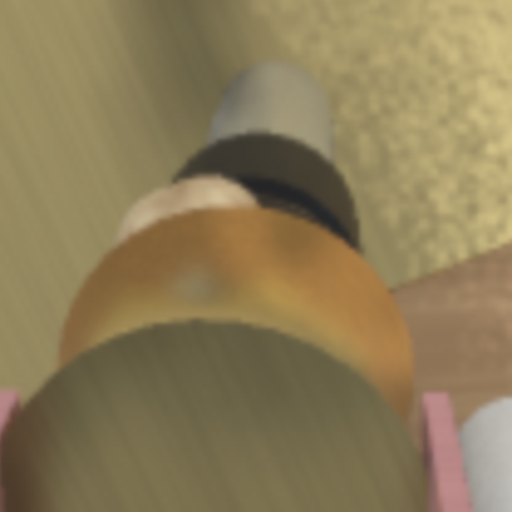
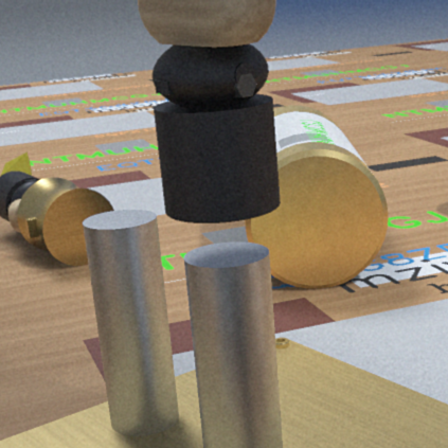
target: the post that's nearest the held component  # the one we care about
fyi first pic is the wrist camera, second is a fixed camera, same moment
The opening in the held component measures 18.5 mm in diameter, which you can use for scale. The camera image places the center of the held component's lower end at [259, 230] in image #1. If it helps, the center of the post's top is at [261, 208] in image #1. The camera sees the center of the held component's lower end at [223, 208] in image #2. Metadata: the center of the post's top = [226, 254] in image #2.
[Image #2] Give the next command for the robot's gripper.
It's lined up and straight, so slide it straight on.

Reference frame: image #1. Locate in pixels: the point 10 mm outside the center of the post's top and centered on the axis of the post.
[258, 230]

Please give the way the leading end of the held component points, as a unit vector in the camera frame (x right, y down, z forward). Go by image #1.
[0.01, -0.32, 0.95]

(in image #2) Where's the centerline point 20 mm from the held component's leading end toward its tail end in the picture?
[214, 111]

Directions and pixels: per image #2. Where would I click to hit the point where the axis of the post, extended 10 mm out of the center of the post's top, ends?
[222, 208]

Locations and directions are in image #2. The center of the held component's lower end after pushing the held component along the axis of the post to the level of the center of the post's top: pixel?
[227, 254]

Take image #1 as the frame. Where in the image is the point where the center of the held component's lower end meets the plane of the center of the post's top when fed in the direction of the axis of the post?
[262, 208]
